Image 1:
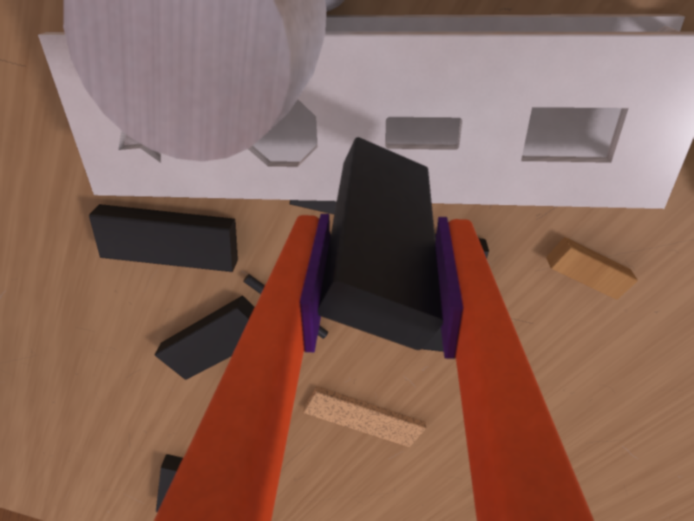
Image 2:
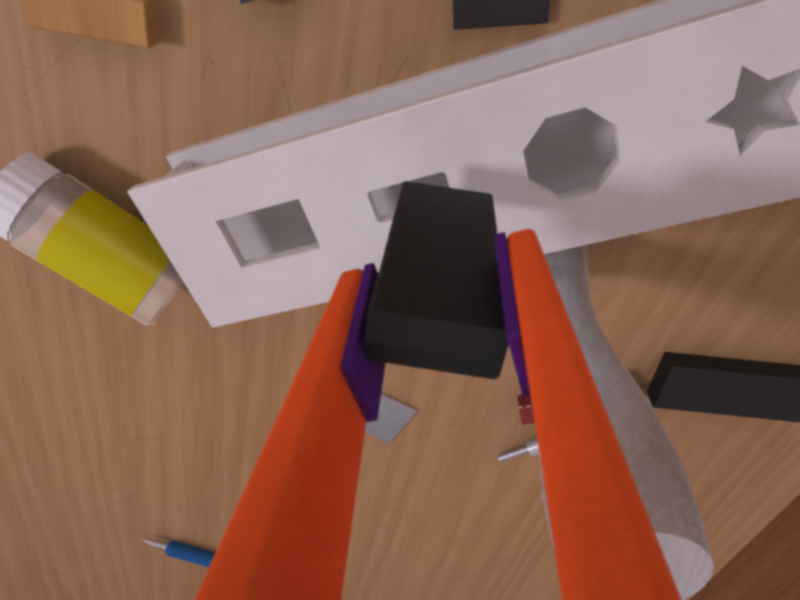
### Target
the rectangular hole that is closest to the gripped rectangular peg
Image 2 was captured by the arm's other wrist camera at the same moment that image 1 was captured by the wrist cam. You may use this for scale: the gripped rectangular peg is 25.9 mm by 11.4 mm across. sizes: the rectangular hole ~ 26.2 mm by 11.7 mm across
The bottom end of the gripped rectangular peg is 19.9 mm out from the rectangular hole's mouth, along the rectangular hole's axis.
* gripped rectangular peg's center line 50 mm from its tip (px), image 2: x=438, y=296
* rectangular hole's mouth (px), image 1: x=422, y=133

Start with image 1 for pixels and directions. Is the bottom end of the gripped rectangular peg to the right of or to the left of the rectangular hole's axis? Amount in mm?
left, 13 mm

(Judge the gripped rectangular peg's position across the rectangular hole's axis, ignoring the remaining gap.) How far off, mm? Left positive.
13 mm
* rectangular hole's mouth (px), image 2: x=410, y=198

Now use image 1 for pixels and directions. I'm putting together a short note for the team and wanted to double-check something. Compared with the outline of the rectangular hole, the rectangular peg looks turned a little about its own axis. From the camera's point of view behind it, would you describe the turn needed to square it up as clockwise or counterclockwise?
Counterclockwise

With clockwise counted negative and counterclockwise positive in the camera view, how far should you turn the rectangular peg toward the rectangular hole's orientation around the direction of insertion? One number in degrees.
+24.1°
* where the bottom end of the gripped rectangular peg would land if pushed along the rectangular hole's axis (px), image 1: x=386, y=142
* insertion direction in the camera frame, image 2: [0.08, -0.58, 0.81]

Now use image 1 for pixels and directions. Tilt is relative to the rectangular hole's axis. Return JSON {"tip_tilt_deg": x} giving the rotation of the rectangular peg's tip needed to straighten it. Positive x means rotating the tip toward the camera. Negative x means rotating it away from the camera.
{"tip_tilt_deg": -3.9}

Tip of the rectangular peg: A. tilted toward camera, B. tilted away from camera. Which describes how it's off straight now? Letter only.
A
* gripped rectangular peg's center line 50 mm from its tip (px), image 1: x=381, y=265
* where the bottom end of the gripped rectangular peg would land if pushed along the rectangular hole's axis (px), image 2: x=445, y=178
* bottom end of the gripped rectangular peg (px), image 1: x=385, y=166
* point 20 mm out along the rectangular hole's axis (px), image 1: x=426, y=156

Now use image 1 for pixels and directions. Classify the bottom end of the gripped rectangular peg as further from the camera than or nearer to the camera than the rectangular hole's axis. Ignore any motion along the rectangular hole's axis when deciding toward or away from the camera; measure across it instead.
further

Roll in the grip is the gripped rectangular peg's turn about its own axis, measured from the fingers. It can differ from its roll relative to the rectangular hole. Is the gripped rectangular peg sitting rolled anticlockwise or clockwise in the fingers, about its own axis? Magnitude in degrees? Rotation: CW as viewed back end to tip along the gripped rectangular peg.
clockwise, 24.1°
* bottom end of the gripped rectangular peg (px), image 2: x=444, y=206

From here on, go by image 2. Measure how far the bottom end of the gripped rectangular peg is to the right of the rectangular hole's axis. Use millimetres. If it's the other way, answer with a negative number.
+11

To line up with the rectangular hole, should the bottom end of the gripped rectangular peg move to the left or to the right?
left

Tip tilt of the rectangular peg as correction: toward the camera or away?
As correction, the tip should be tilted 3.8° toward the camera.

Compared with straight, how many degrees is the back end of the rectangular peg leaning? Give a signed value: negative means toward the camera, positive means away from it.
-3.8°
